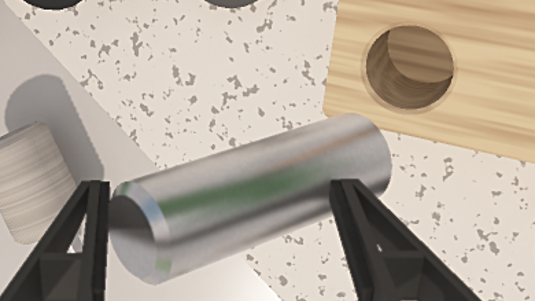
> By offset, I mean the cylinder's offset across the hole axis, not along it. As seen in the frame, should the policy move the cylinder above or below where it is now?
Above

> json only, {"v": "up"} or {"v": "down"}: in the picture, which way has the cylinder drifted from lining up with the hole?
{"v": "down"}

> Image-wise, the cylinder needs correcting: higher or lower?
Higher

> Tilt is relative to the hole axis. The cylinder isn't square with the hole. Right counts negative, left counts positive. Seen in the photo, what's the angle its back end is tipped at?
28°

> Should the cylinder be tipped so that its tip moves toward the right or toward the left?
Its tip should move toward the left.

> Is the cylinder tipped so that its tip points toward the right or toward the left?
Its tip points toward the right.

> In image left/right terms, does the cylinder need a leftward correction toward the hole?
Yes
